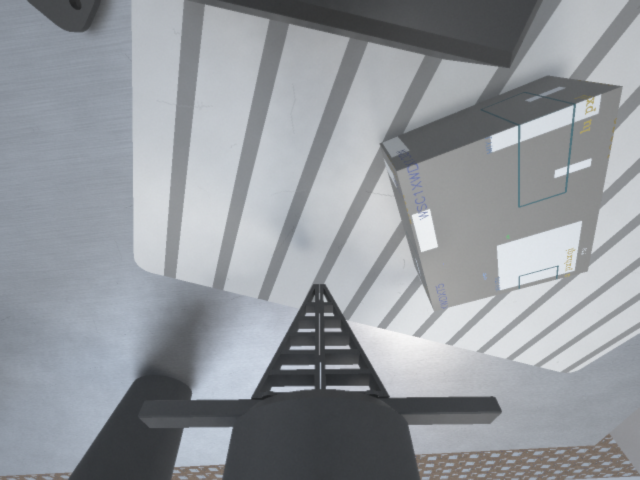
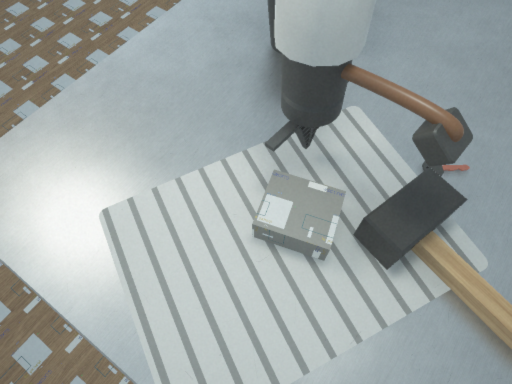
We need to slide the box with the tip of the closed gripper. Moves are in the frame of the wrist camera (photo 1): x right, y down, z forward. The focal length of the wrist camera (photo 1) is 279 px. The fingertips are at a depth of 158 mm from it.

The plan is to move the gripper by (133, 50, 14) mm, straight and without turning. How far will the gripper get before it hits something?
All the way

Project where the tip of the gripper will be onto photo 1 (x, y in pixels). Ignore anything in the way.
(535, 364)
